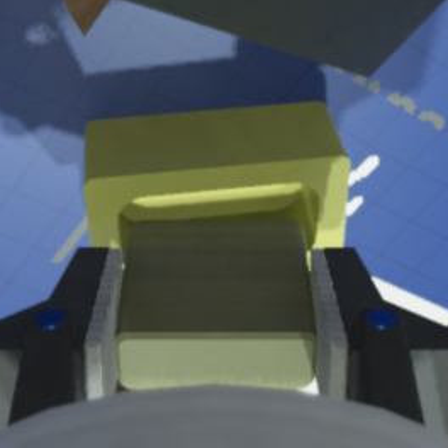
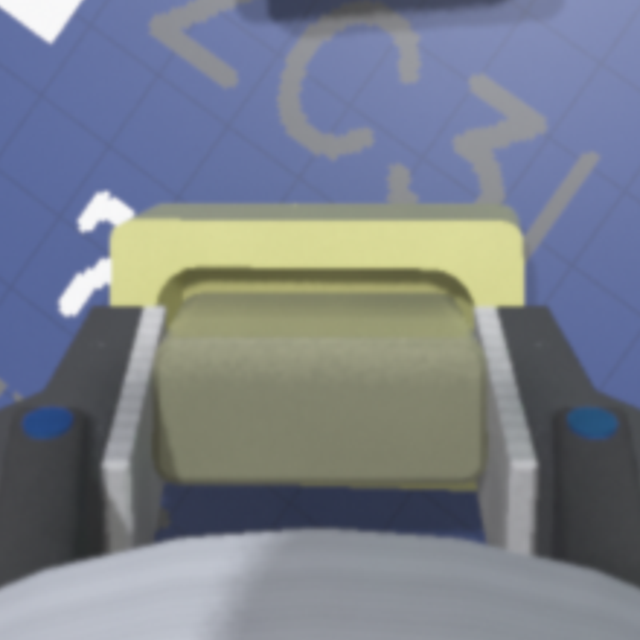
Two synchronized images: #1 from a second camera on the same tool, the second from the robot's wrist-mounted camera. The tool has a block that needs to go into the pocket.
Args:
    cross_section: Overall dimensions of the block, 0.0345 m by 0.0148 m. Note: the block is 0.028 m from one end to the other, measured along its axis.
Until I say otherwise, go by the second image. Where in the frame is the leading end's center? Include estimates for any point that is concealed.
[320, 352]
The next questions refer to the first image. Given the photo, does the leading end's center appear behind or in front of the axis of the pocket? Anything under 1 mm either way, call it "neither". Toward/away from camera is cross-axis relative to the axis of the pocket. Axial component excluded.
neither
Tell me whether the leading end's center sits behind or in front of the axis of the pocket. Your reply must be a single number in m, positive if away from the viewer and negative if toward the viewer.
0.0005
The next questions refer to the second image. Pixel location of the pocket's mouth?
[313, 352]
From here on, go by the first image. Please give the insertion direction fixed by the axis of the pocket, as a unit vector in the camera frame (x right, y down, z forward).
[-0.13, -0.51, 0.85]
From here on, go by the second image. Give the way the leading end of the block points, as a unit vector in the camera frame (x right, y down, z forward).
[0.00, 0.07, 1.00]
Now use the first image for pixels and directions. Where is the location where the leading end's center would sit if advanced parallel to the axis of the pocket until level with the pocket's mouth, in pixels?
[214, 232]
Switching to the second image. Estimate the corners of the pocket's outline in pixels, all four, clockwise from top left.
[155, 266], [475, 268], [479, 442], [155, 434]
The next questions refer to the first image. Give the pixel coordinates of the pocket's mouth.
[219, 229]
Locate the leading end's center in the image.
[216, 244]
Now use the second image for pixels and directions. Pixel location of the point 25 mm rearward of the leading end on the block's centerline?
[320, 405]
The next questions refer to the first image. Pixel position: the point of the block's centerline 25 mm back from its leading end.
[216, 349]
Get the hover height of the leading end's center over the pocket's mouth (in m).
0.0032 m
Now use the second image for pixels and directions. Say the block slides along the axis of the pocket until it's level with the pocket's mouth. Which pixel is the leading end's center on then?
[323, 346]
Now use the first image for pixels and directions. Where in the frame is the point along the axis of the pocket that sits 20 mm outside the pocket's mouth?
[234, 307]
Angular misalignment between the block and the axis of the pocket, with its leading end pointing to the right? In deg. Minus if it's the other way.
7
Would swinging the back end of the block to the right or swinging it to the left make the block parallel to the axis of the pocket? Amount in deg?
Right, 7°
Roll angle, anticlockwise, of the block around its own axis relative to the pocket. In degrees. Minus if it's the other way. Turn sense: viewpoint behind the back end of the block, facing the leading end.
-1
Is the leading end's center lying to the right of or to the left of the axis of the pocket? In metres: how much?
Left, 0.0013 m
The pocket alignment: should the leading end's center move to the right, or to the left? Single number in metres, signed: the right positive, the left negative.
0.0013
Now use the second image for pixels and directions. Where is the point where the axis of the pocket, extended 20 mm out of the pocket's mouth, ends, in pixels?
[290, 393]
